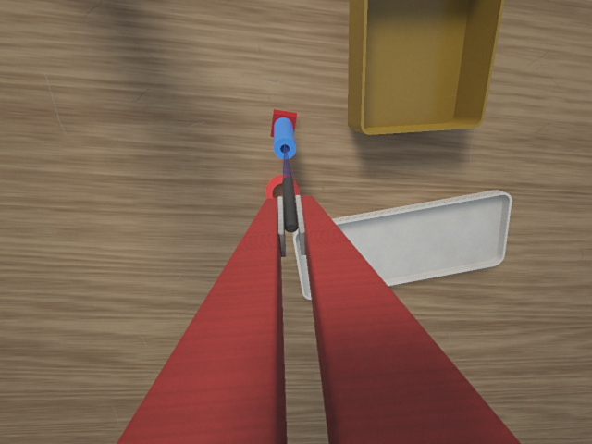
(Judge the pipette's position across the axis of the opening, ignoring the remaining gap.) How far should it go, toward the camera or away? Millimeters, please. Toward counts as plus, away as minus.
-18.7 mm
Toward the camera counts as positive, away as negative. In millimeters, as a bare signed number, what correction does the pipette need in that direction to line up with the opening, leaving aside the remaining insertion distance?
-18.7
